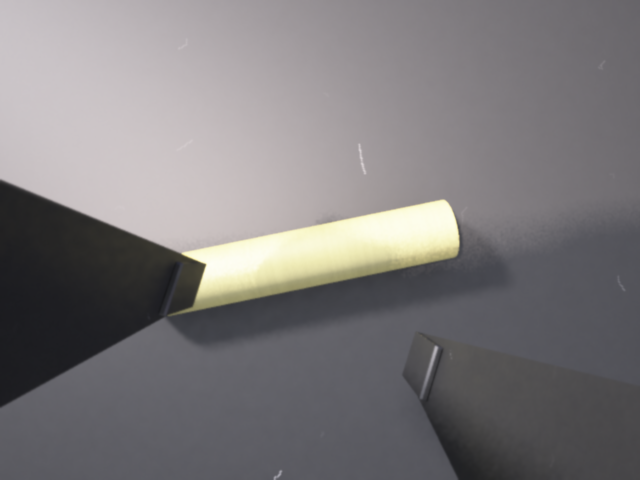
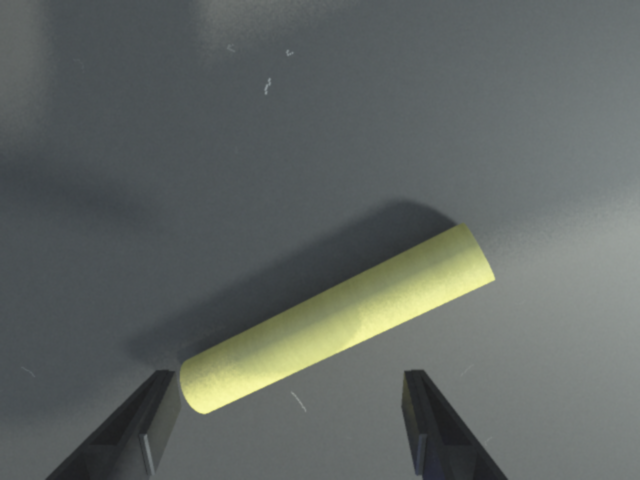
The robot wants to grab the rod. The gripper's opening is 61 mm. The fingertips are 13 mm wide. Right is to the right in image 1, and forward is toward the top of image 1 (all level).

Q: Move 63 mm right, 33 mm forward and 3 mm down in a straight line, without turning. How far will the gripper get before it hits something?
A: All the way
